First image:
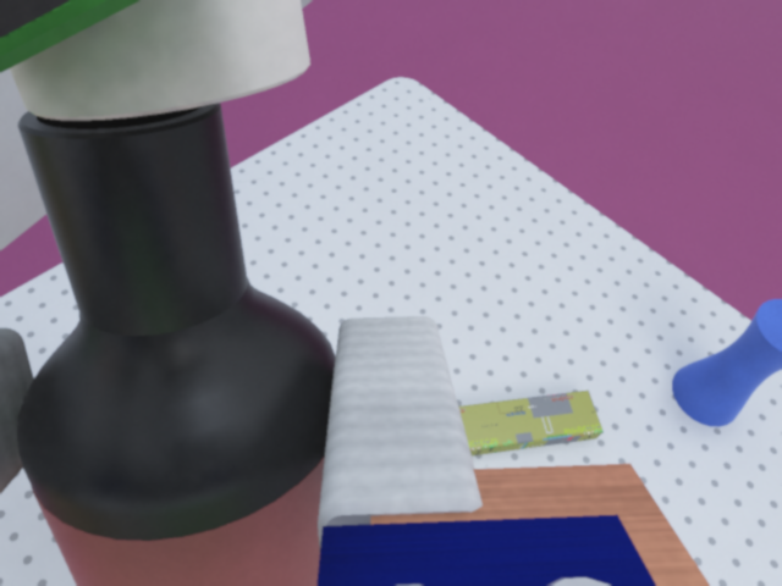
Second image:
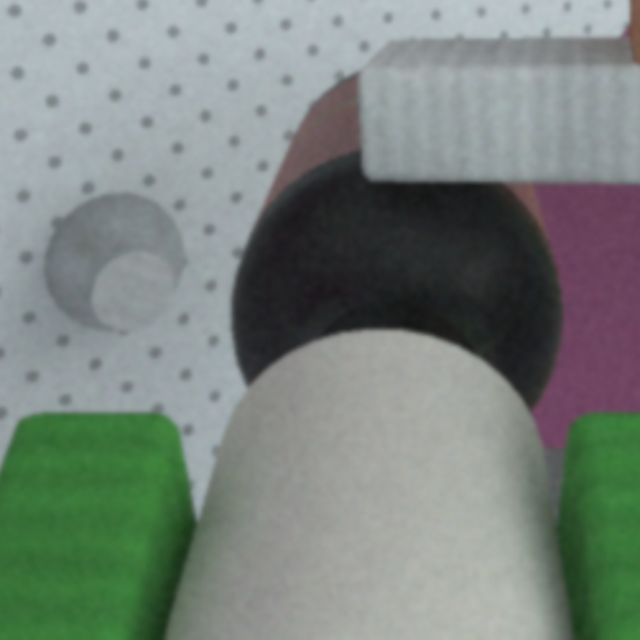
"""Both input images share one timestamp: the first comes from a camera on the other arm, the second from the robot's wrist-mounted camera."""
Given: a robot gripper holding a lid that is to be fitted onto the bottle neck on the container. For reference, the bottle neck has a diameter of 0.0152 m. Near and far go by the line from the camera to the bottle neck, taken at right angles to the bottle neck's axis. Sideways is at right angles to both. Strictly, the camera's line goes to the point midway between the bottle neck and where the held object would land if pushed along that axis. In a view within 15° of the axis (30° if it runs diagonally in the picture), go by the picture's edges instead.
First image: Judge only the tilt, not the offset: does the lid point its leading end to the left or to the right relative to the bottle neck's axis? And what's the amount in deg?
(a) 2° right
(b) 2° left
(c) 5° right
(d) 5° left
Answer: c
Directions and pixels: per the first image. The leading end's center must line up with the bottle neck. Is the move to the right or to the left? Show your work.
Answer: Leading end at (176, 83), bottle neck at (123, 107)
Gap along the axis ≈ 1.9 mm
Pushed straight on, it lands at (180, 107)
Its miss has a component of 56.5 px to the right
Scale that way ≈ 13.18 px/mm
Offset = 56.5 / 13.18 = 4.3 mm
Answer: left
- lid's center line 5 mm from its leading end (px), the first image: (157, 13)
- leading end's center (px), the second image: (381, 472)
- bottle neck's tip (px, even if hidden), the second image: (384, 518)
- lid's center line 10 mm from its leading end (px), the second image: (374, 595)
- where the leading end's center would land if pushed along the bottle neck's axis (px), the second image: (383, 455)
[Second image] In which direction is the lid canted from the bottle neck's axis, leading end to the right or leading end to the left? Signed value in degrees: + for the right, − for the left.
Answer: -1
